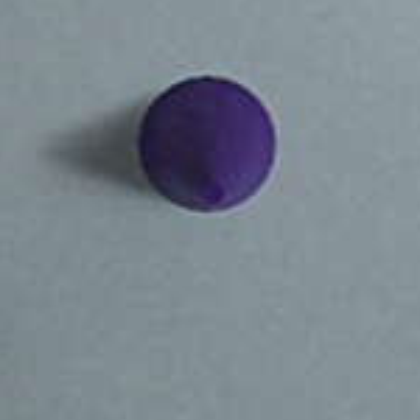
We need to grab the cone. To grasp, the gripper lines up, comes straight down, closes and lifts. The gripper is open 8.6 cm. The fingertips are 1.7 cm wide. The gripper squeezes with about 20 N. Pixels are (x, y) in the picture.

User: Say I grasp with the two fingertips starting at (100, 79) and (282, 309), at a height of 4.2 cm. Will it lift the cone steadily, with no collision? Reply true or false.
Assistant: true
